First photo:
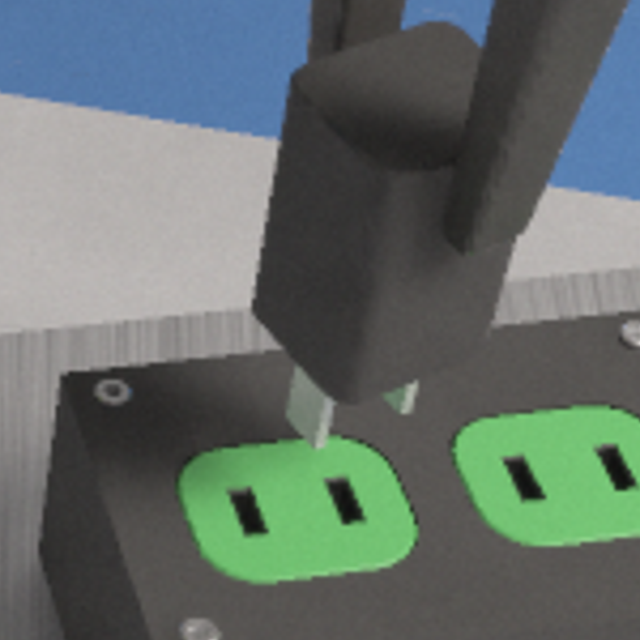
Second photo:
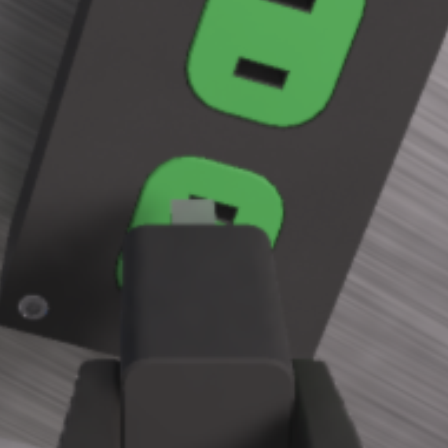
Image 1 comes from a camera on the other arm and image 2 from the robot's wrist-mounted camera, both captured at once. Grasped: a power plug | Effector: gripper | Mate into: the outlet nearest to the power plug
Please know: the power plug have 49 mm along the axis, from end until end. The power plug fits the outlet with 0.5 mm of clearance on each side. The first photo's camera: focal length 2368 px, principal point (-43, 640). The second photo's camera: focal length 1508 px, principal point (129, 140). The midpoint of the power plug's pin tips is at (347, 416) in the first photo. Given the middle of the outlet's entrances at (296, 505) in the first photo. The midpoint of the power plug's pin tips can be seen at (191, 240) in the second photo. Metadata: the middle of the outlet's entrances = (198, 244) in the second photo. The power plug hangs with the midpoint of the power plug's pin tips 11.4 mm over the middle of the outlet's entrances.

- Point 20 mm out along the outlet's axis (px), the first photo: (325, 390)
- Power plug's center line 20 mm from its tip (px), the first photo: (374, 296)
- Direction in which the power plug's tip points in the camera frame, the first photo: [-0.03, 0.62, 0.78]
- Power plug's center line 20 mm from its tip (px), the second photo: (196, 310)
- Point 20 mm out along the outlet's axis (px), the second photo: (203, 306)
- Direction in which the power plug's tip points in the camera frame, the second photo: [0.00, -0.43, 0.90]
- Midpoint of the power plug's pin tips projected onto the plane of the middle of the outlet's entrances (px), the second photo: (188, 207)
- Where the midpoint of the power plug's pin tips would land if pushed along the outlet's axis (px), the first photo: (331, 480)

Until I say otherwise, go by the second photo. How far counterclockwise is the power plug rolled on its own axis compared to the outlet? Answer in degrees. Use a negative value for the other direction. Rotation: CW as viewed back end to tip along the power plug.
17

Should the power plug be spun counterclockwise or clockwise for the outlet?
Clockwise

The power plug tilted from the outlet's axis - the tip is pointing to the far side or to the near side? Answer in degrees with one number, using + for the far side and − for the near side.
-2

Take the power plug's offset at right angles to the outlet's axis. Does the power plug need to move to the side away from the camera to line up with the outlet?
Yes

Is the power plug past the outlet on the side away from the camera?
No

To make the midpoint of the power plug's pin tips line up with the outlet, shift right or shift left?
Right

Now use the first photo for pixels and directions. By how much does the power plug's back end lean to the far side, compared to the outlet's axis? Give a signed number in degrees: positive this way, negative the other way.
-2

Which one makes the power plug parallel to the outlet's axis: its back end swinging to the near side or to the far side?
Far side
